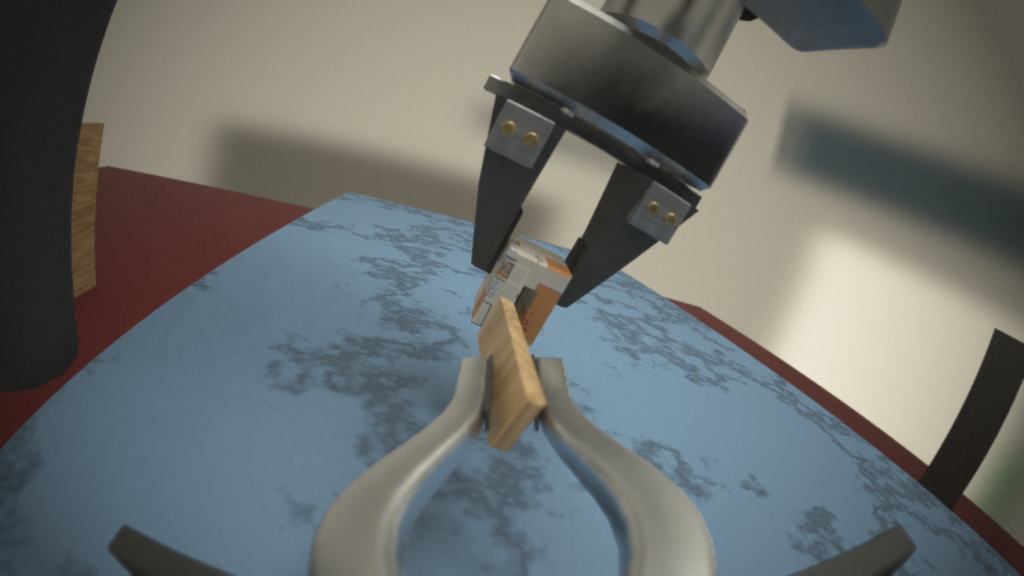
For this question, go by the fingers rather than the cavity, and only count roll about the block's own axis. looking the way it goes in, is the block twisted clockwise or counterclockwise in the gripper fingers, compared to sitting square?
clockwise
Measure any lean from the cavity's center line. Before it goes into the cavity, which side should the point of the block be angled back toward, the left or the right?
It should be angled back toward the right.
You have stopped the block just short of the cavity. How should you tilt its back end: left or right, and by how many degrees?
Left, 5°
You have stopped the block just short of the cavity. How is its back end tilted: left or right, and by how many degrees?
Right, 5°
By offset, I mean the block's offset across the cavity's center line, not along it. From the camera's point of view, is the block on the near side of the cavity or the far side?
The near side.
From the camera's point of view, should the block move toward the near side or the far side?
Toward the far side.
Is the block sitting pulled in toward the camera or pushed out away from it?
Pulled in toward the camera, 2.2 mm.
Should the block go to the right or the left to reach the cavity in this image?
The right
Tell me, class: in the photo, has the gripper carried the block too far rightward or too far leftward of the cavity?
It has carried it too far leftward.
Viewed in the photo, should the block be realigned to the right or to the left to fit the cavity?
Right
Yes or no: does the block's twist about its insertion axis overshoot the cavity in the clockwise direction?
Yes
